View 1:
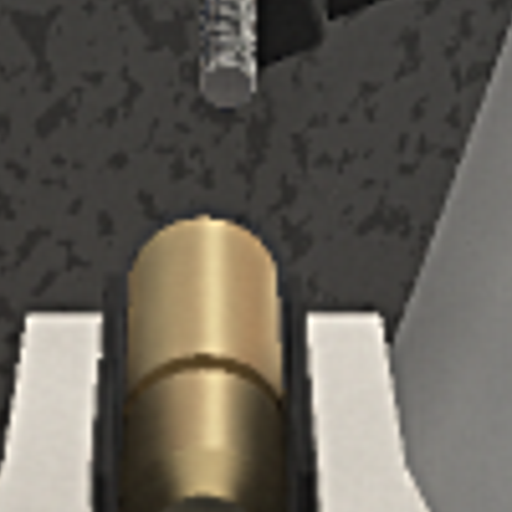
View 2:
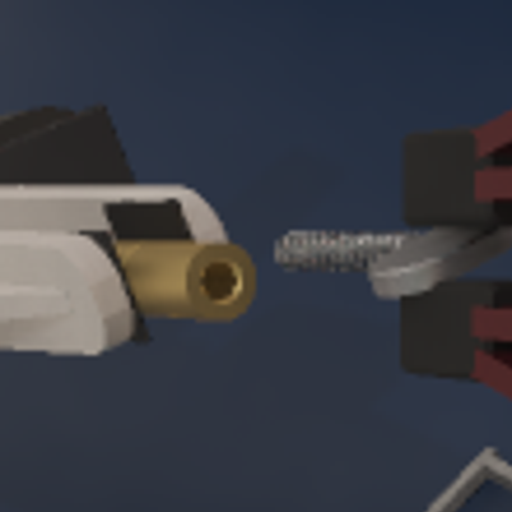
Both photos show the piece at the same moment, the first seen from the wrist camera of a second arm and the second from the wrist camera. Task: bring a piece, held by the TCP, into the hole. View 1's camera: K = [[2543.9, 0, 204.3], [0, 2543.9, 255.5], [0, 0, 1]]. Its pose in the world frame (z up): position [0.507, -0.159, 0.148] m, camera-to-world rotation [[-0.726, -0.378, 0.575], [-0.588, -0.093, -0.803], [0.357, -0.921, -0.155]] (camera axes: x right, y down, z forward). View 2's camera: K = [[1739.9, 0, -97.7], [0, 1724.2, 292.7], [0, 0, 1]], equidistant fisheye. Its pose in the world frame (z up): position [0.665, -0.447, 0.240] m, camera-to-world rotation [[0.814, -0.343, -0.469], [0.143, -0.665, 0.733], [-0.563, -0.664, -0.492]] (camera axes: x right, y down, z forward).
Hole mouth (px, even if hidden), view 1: [203, 284]
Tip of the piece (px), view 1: [226, 85]
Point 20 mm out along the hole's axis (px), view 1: [203, 155]
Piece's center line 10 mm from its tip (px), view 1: [228, 32]
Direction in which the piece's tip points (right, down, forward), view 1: [-0.02, 0.46, -0.89]
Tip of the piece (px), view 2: [290, 251]
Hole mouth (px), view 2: [221, 281]
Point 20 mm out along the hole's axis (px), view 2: [308, 285]
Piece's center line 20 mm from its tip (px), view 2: [391, 252]
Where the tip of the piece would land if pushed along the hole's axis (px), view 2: [196, 251]
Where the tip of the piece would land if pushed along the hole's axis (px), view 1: [229, 220]
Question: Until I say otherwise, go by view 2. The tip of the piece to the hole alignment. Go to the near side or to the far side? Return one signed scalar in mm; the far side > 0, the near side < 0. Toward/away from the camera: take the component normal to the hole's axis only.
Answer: 3
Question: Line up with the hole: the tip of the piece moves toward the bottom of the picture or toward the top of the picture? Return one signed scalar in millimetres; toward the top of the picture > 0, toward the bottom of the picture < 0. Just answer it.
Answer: -4
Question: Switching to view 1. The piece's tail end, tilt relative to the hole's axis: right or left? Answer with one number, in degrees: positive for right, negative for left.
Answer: 1.2
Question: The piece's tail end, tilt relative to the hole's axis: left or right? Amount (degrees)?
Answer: Right, 1.2°
